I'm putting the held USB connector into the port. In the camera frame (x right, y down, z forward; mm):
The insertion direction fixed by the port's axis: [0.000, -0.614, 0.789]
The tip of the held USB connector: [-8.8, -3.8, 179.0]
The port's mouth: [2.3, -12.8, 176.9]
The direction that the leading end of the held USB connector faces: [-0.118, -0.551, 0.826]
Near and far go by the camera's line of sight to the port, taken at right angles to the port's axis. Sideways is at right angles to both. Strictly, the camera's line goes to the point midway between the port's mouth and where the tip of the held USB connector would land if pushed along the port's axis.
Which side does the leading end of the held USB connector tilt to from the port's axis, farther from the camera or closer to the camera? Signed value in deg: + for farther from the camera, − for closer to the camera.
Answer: 4
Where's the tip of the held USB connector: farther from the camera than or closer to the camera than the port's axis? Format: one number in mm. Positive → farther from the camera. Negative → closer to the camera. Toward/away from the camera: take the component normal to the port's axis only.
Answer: 8.7
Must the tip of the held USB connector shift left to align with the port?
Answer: No
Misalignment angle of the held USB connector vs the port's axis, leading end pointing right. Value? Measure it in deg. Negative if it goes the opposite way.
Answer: -7
